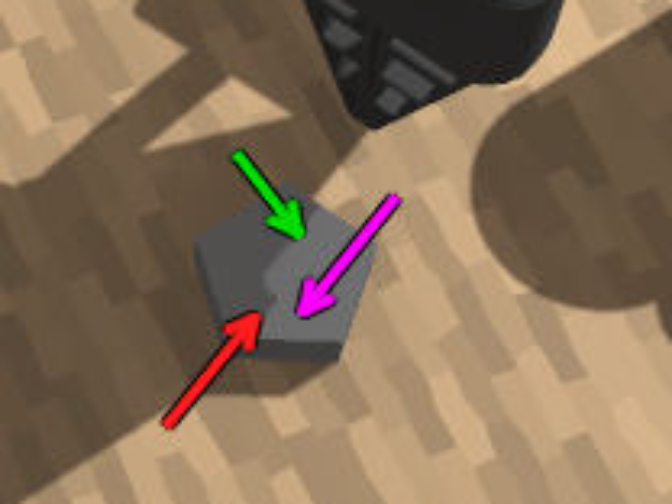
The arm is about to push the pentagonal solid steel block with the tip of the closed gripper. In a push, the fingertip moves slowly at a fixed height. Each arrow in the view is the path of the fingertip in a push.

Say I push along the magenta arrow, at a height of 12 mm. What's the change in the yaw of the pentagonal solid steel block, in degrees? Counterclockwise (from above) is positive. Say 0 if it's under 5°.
-30
